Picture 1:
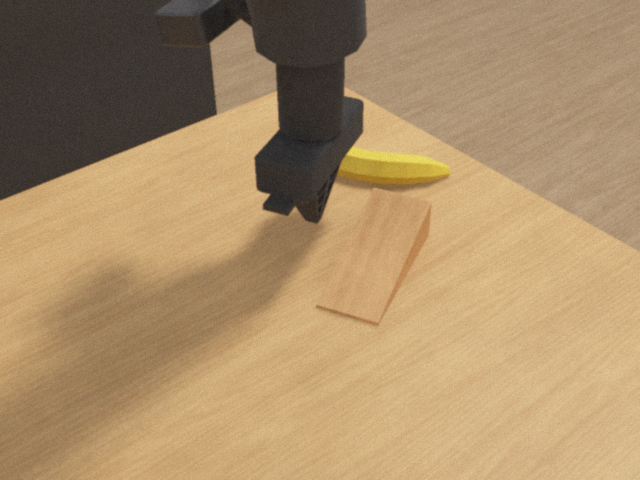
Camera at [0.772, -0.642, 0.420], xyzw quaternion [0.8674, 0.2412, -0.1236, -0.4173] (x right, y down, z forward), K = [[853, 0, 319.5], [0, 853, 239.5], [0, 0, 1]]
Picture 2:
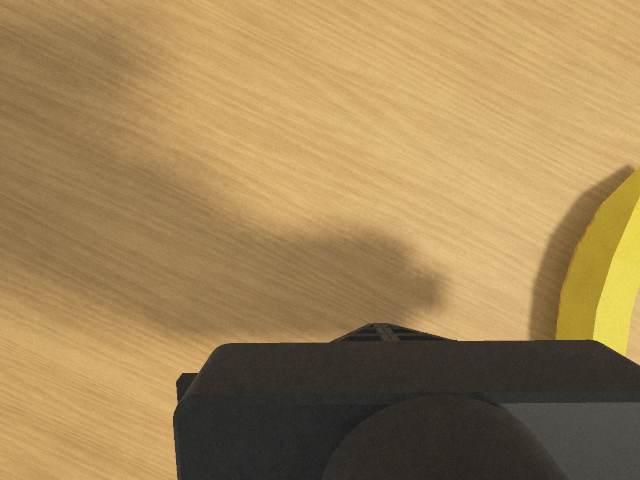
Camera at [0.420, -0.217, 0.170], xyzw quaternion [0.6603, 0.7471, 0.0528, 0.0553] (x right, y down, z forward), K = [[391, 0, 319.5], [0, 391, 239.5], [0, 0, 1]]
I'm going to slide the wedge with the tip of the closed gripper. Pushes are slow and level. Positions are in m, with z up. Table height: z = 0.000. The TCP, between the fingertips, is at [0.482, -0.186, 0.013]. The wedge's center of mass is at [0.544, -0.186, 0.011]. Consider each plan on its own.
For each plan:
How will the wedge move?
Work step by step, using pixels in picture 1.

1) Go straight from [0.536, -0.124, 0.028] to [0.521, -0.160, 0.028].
Center of mass: [383, 246]
Path: [411, 185] to [374, 202]
Looking along the push, its line passes 0.031 m right of the center of mass.
Pushing on the right turns it counterclockwise.
Answer: It slides, and turns counterclockwise by about 10° (seen from above).

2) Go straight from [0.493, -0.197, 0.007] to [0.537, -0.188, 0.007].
Center of mass: [383, 246]
Path: [319, 236] to [373, 248]
Looking along the push, its line passes 0.001 m right of the center of mass.
That leaves almost no lever to turn it.
Answer: It slides along with almost no turn.

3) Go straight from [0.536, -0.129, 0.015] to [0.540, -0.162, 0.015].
Center of mass: [383, 246]
Path: [408, 200] to [393, 223]
Looking along the push, its line passes 0.001 m right of the center of mass.
That leaves almost no lever to turn it.
Answer: It slides along with almost no turn.
